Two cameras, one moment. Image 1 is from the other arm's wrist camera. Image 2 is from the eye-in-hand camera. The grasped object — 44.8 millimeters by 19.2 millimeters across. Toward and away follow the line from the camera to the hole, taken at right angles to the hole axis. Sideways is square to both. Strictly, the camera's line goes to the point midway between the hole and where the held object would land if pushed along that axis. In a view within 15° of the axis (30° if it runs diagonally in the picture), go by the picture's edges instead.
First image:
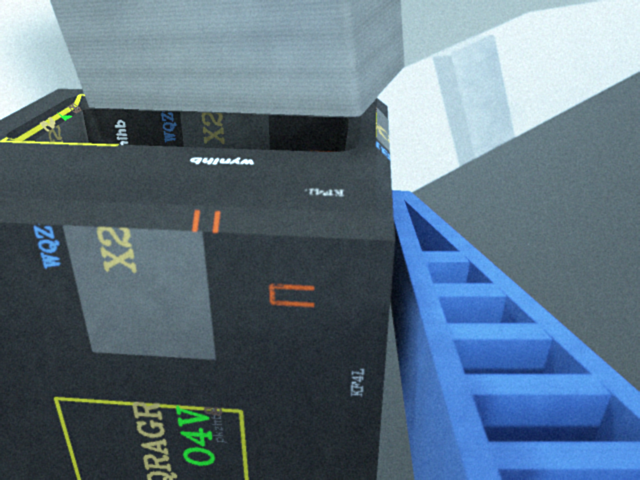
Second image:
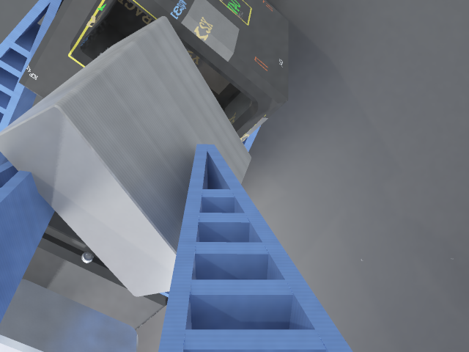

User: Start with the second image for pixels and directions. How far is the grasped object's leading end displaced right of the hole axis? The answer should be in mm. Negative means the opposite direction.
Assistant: 7.2

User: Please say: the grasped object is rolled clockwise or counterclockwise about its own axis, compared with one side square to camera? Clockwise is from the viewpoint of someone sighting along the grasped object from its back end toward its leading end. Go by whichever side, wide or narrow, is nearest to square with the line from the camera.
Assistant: Clockwise

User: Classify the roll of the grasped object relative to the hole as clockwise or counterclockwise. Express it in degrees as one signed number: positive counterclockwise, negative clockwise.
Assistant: -19.4

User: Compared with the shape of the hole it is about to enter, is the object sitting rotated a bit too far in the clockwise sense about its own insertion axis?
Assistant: Yes

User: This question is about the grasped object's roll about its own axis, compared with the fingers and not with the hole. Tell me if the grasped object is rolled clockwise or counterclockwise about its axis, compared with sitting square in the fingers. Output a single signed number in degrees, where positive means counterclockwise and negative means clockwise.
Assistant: 31.3

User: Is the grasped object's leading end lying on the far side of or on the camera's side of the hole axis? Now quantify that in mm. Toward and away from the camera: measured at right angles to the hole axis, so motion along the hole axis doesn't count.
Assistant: Far side, 2.1 mm

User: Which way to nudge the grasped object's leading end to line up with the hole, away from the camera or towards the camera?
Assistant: Towards

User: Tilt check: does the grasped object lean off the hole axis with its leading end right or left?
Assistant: Right

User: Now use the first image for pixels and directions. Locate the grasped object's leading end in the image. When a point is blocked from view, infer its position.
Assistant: [242, 88]

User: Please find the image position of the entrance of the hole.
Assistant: [197, 119]

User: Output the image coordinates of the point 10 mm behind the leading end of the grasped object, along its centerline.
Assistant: [227, 19]

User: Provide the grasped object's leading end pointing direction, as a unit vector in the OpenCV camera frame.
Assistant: [0.14, 0.83, 0.54]

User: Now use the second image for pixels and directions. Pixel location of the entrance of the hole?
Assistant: [166, 79]

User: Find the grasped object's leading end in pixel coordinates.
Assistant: [184, 105]

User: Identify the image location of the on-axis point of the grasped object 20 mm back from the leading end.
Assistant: [155, 144]

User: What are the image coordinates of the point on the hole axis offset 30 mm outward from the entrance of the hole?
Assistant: [137, 141]

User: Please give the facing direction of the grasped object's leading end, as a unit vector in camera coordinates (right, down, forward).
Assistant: [0.26, -0.60, 0.76]

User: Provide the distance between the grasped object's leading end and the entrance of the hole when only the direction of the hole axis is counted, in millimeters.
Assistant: 5.0 mm

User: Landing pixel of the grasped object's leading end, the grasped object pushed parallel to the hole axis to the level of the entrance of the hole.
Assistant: [187, 96]

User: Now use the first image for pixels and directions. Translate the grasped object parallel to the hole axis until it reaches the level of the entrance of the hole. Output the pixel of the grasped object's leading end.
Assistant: [244, 121]
